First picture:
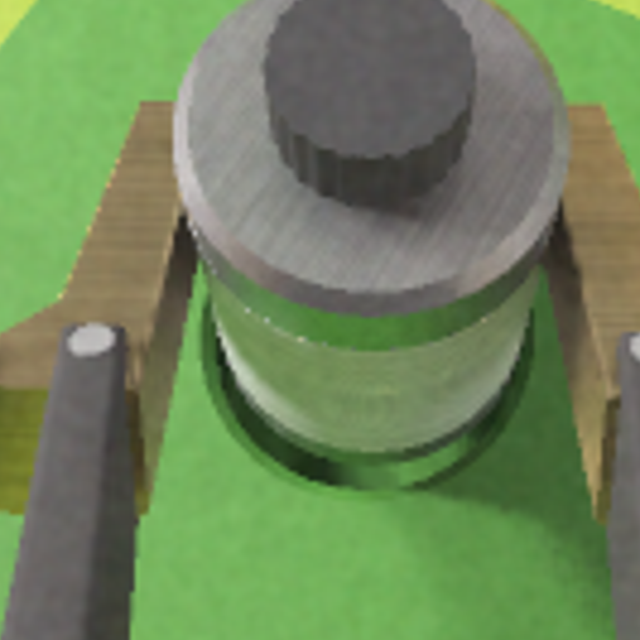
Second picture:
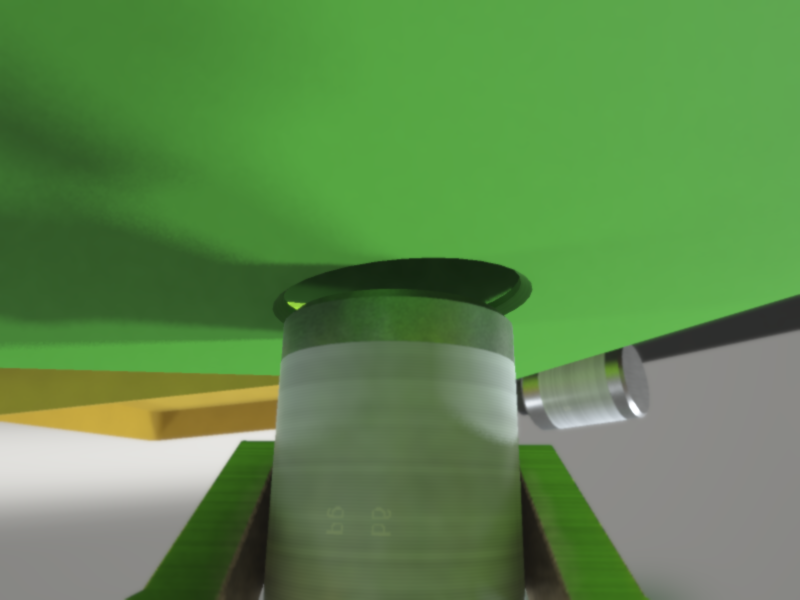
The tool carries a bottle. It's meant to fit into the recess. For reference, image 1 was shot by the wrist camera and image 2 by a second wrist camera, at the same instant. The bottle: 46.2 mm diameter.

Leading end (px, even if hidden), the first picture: [370, 314]
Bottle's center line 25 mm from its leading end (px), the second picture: [396, 446]
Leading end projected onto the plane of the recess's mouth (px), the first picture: [371, 321]
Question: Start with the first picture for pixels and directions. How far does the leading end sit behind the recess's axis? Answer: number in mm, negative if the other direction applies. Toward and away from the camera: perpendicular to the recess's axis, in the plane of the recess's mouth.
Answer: 0.1
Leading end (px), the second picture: [398, 321]
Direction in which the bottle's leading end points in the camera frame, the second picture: [0.01, -0.95, 0.31]
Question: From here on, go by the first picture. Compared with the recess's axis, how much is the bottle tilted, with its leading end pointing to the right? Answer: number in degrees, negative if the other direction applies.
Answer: -5
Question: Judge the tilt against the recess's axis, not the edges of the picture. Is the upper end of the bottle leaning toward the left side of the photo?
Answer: No
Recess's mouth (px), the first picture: [364, 324]
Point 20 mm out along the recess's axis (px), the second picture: [411, 403]
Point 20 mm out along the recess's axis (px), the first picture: [351, 277]
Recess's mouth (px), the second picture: [403, 306]
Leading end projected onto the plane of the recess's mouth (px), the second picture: [397, 307]
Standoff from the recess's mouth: 3.2 mm
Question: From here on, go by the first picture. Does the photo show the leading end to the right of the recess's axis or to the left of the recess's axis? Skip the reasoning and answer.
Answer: Right
